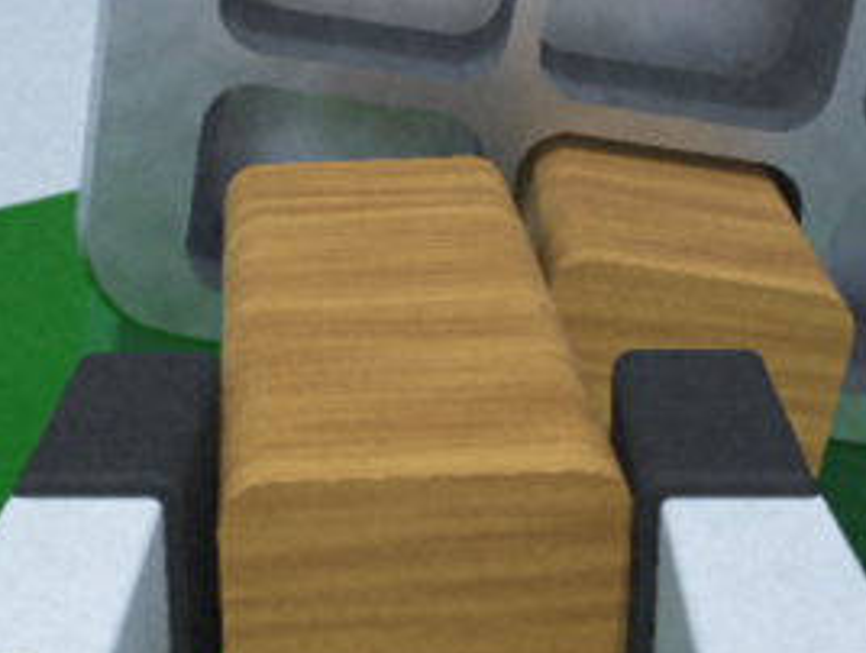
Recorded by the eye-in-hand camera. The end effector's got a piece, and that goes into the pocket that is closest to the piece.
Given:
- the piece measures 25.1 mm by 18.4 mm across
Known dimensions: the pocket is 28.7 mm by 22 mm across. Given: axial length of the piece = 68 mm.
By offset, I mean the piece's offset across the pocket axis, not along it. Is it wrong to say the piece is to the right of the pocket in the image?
No
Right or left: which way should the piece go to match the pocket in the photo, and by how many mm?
Left, 4 mm
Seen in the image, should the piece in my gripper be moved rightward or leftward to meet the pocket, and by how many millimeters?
Leftward, 4 mm
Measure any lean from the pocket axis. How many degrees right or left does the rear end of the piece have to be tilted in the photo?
5° left.
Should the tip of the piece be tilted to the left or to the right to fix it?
The tip should be tilted to the right.
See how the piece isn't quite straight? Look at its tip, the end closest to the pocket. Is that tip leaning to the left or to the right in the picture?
Left
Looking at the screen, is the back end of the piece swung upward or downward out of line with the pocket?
downward
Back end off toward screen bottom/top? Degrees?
Toward screen bottom, 3°
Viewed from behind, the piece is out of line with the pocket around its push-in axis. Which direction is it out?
Counterclockwise
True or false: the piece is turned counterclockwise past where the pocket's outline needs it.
True
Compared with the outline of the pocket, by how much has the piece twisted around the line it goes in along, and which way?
Anticlockwise, 10°.
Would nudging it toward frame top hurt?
Yes
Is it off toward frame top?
Yes
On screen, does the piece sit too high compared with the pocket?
Yes
